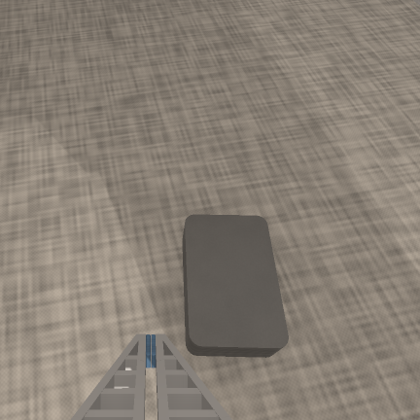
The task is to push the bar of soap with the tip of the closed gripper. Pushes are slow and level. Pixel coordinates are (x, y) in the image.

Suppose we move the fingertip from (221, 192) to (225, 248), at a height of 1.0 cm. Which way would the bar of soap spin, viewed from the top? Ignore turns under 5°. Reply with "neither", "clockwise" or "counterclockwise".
neither

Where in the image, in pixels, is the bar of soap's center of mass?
(228, 281)

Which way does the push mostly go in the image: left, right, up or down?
down
